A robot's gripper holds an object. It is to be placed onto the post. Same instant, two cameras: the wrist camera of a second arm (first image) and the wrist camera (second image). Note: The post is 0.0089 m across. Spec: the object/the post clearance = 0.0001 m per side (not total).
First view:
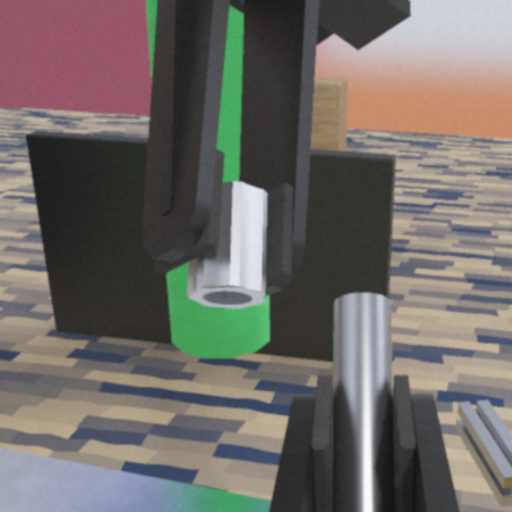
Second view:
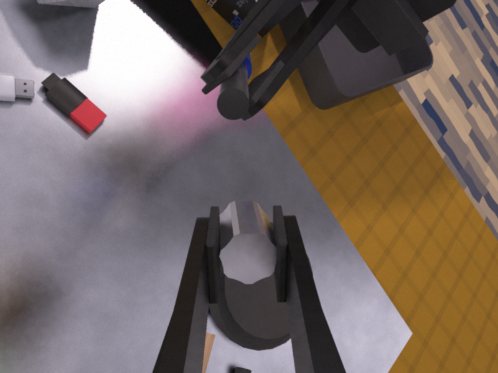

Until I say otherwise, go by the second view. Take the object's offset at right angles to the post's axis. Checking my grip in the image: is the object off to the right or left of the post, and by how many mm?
Right, 4 mm
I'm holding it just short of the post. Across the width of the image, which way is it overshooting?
To the right.
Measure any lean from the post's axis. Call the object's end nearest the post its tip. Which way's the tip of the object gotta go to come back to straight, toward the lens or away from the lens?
Toward
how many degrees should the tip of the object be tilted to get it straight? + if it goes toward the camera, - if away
+4°
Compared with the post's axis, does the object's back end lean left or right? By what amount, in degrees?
right, 4°
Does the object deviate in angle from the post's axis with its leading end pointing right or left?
left
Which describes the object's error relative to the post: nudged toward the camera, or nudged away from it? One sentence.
It's nudged away from the camera.
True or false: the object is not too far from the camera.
False
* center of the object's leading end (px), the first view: [227, 298]
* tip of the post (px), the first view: [362, 303]
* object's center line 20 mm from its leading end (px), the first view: [230, 198]
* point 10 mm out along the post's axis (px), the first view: [361, 245]
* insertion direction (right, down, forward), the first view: [0.00, 0.94, -0.34]
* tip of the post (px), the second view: [232, 104]
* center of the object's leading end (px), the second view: [243, 222]
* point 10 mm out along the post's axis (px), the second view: [232, 113]
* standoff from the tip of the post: 9 mm
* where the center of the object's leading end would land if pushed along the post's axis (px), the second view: [243, 207]
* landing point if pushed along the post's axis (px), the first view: [225, 346]
